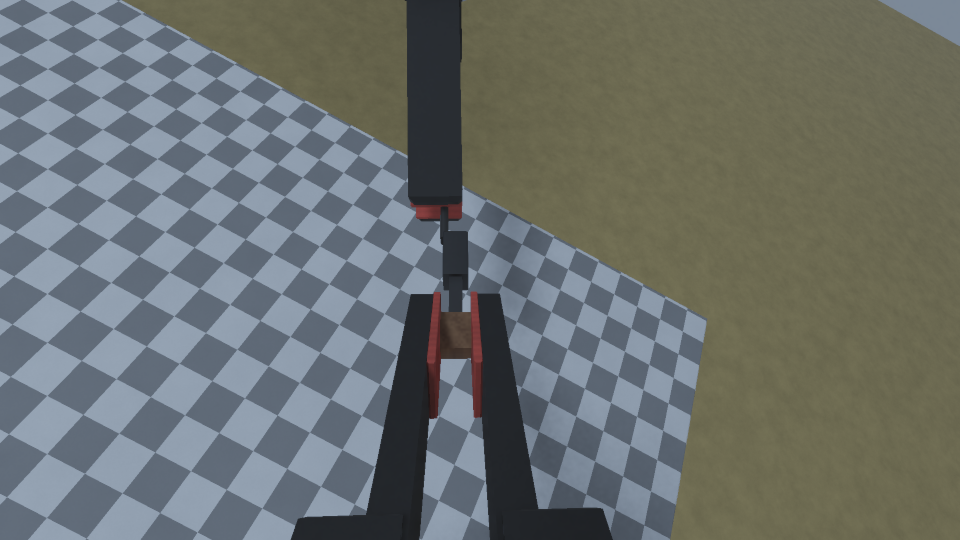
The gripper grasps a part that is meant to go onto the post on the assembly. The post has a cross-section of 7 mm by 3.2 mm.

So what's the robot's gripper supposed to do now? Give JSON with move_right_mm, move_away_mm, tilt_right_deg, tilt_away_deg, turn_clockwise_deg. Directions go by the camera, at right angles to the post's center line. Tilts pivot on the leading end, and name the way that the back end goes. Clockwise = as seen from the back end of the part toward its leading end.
{"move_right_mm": -4.2, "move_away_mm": 1.8, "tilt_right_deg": 1, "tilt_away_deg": 4, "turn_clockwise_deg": 0}
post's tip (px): [444, 241]
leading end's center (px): [455, 240]
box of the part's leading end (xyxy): [442, 230, 467, 249]
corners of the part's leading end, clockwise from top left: [442, 230], [467, 230], [467, 249], [444, 249]
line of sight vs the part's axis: 57°
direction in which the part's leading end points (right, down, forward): [-0.03, -0.87, 0.48]
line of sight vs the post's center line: 61°
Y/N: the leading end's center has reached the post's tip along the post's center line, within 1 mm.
yes
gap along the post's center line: 0.6 mm
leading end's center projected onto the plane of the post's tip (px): [455, 238]
